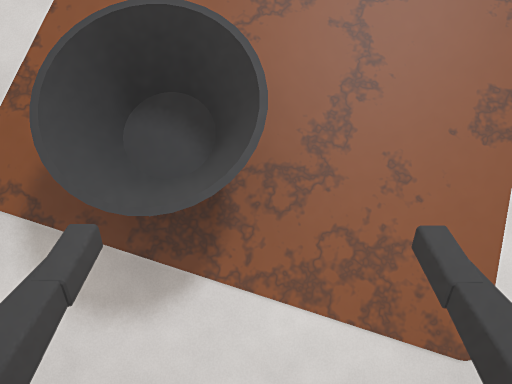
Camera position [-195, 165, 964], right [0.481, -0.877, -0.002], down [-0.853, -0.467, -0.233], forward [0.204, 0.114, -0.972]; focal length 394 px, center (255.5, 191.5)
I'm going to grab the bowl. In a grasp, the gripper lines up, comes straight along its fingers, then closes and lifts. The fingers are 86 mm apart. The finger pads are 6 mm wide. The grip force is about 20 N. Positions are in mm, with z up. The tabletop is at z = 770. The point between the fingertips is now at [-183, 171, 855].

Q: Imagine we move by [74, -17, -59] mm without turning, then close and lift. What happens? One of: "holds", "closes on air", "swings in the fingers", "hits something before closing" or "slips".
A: hits something before closing
